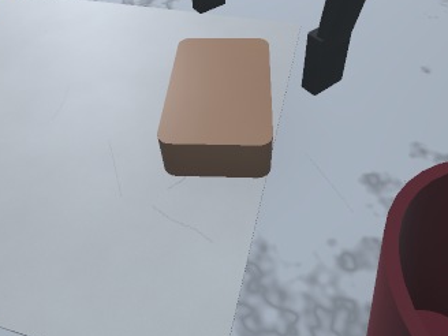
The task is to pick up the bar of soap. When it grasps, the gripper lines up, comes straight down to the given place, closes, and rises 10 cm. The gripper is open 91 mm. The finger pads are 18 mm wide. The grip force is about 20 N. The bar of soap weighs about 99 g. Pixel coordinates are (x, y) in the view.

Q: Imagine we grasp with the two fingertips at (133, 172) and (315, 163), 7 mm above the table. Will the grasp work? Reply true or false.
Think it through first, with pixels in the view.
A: Way in: clear.
The fingers overlap it by 18 mm from their tips.
Width at the pads: 55 mm
Once gripped, the pads press on it head-on.
Weight: about 99 g
Center of mass: (220, 100), 41 mm horizontally from the middle of where it's gripped
The pads can hold that.
Answer: true
